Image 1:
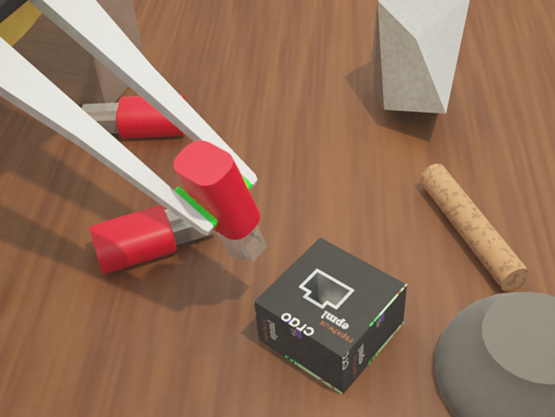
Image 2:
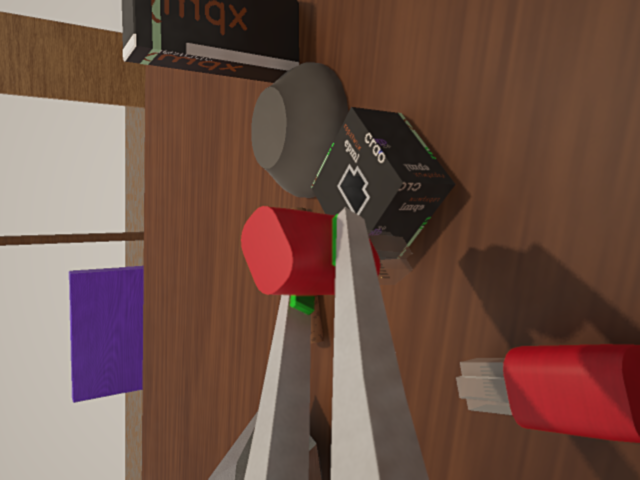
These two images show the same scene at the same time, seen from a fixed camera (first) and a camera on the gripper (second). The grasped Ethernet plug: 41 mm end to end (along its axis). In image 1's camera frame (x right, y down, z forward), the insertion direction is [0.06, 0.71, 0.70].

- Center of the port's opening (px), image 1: (326, 288)
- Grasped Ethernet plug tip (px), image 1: (247, 246)
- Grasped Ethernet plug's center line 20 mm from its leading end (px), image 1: (227, 208)
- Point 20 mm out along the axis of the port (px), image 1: (325, 242)
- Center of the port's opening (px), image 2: (353, 191)
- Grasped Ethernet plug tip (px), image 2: (393, 258)
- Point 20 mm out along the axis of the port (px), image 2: (292, 190)
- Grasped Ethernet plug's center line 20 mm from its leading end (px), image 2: (338, 254)
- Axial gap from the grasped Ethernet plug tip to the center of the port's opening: 0.0033 m
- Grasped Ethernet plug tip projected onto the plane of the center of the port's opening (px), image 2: (403, 257)
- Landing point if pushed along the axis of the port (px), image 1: (248, 253)
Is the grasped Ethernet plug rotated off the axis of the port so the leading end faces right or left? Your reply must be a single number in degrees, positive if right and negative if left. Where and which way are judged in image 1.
+12
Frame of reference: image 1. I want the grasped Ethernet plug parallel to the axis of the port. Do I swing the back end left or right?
Right
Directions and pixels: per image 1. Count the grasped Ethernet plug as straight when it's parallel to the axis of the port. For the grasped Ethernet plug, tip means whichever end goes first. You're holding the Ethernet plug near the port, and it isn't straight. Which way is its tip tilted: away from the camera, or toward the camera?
away
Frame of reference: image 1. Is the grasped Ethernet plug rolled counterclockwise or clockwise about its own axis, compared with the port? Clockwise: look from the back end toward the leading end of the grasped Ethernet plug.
Clockwise
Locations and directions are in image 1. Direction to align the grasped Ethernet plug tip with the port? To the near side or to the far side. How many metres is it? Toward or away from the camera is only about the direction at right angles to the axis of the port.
0.0162 m to the near side
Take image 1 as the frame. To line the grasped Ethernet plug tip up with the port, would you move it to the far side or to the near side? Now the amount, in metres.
0.0162 m to the near side
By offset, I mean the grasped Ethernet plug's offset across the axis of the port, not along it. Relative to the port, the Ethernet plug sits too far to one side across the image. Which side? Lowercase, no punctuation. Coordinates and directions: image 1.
left
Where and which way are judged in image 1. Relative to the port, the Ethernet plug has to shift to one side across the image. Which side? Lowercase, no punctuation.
right
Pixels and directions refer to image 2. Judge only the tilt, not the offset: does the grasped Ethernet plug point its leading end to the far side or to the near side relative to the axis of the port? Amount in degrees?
13° to the far side
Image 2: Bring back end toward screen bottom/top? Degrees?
Toward screen bottom, 6°
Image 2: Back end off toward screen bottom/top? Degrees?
Toward screen top, 6°
